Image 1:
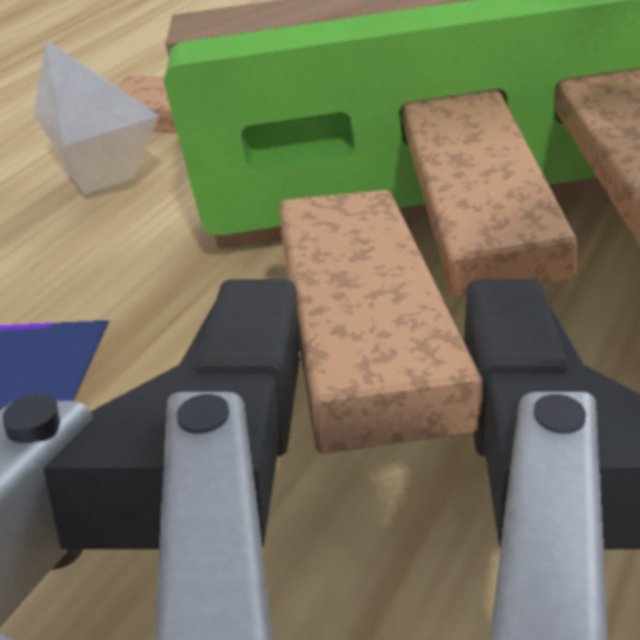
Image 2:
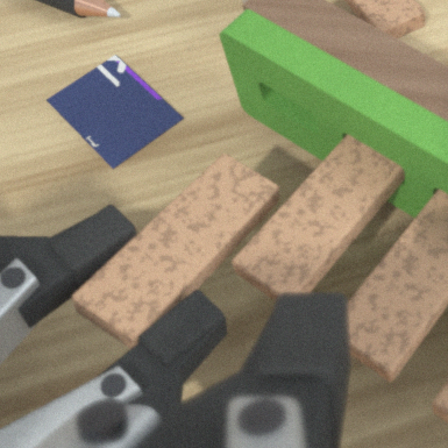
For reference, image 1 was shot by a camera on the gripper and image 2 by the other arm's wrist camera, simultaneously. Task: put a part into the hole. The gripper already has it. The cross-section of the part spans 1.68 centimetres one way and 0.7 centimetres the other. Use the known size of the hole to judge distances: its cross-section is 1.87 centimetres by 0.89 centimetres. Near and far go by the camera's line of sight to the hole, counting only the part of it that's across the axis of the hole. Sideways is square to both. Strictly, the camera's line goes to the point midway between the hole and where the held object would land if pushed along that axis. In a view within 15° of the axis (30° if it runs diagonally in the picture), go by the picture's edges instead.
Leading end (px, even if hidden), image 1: (336,215)
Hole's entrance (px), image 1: (298,141)
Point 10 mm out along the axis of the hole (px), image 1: (300,172)
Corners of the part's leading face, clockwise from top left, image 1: (282,202), (387,191), (388,227), (285,238)
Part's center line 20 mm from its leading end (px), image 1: (356,278)
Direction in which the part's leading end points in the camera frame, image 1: [-0.18, -0.34, 0.93]
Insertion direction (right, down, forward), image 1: [-0.12, -0.51, 0.85]
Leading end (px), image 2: (251,176)
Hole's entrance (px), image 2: (288,108)
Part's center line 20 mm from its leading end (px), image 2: (196,232)
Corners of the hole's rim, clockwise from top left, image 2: (257,80), (315,115), (319,135), (263,101)
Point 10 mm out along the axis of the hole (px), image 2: (262,134)
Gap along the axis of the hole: 19.8 mm
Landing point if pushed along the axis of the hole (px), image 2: (304,122)
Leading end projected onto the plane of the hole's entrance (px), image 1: (328,148)
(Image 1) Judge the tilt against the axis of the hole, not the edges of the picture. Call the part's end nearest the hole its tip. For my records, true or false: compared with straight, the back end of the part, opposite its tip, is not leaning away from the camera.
True
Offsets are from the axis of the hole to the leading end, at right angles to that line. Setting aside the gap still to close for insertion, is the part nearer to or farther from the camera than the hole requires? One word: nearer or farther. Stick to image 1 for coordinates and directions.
farther
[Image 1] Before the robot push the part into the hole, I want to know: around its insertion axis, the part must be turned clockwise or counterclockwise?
Counterclockwise
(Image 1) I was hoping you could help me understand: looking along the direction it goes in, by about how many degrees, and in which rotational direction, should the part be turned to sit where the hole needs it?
6.0° counterclockwise
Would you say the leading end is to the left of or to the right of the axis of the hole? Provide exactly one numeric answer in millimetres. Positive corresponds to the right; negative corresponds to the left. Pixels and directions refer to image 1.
4.9
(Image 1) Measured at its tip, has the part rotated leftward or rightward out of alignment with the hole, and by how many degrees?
Leftward, 4.1°
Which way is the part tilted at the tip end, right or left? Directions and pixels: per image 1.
Left
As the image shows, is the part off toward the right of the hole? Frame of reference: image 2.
Yes
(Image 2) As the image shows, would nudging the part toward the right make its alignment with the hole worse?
Yes
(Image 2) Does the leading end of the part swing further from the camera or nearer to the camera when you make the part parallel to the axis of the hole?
Nearer
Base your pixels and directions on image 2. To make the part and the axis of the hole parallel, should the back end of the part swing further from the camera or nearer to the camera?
Further
